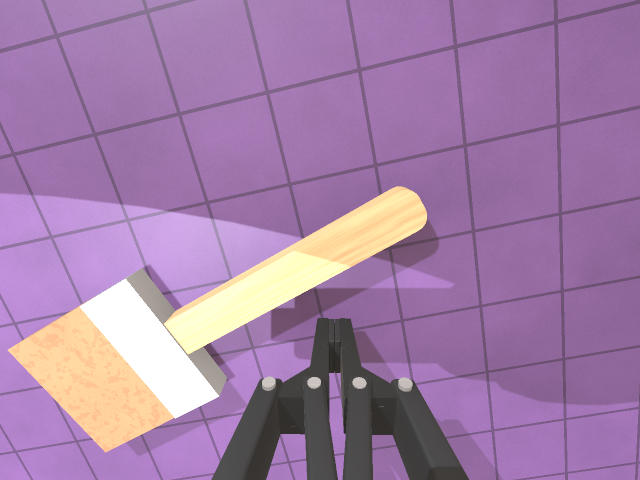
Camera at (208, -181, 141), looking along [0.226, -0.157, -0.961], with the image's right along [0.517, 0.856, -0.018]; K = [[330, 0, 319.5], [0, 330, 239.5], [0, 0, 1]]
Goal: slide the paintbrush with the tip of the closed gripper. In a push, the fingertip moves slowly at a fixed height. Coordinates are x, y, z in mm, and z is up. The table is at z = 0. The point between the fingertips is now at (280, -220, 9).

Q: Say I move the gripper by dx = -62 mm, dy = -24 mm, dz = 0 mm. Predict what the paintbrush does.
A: It slides, and turns counterclockwise by about 30° (seen from above).

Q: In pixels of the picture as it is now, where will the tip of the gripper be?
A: (211, 247)

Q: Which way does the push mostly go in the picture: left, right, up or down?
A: left

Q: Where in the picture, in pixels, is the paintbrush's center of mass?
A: (177, 334)
